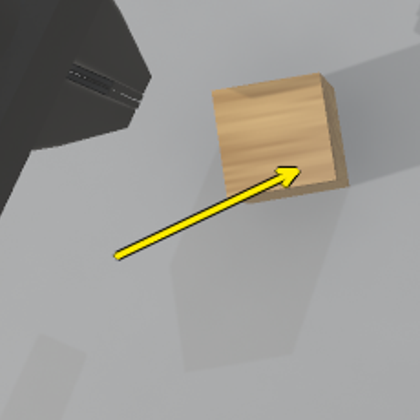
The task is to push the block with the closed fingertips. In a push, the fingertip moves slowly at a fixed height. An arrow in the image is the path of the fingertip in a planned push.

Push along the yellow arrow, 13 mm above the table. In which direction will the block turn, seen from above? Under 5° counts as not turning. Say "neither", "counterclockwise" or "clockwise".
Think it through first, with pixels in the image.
The push goes from [117, 255] to [295, 171].
In the image, it goes mostly right.
The center of mass is at [283, 140].
The push's line passes below the center of mass.
Pushing right, below the center of mass, turns it counterclockwise.
Answer: counterclockwise
